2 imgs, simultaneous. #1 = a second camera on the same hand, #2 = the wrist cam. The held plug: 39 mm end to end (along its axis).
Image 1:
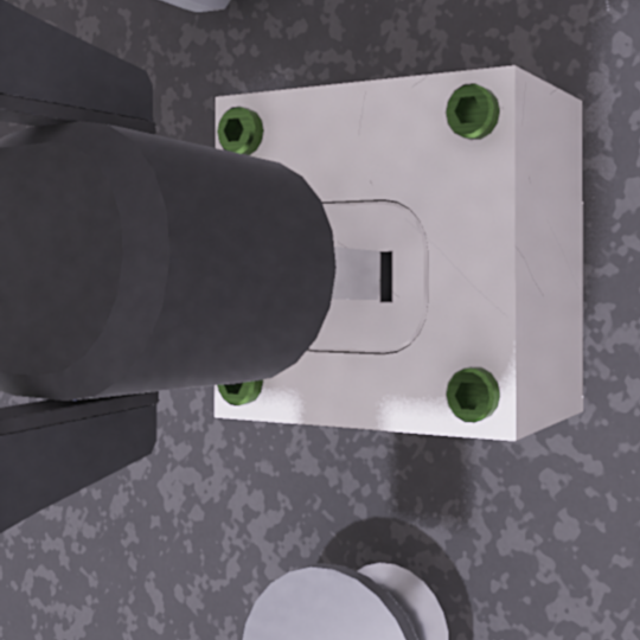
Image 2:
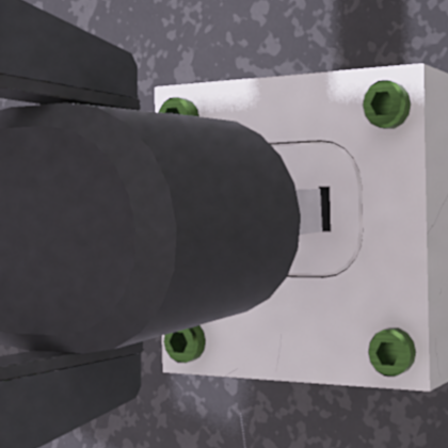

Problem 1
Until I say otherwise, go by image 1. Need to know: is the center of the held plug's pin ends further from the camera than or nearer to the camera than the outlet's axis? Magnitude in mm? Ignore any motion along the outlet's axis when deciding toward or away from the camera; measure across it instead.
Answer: 0.0 mm

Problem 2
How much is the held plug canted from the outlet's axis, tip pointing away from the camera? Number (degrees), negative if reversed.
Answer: -3

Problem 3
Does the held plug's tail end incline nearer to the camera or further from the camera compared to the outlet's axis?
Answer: further

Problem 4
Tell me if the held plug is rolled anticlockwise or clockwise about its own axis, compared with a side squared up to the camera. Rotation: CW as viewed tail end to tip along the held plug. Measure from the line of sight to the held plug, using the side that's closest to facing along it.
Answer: anticlockwise

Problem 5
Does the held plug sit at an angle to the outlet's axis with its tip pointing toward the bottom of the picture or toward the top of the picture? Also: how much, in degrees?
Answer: down, 3 deg

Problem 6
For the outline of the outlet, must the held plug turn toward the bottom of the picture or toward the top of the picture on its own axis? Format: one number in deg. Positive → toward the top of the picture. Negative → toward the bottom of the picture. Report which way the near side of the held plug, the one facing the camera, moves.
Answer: 0

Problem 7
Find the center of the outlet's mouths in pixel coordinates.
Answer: [346, 276]

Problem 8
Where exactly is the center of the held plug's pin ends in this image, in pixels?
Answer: [337, 275]

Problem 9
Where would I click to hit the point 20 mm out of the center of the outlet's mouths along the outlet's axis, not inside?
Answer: [228, 278]

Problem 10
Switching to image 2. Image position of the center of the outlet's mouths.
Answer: [289, 209]

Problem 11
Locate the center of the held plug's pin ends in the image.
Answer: [280, 210]

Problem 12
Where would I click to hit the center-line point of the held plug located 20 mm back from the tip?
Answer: [178, 219]

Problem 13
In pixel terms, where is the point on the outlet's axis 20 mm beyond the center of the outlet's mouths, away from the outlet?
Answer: [184, 210]

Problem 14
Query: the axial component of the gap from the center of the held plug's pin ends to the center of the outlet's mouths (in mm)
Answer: 1.9 mm

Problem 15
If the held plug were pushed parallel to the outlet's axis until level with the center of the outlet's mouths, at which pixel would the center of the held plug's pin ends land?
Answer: [288, 210]

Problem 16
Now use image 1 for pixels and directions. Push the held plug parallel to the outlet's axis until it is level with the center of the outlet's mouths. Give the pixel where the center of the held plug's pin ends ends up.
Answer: [346, 275]
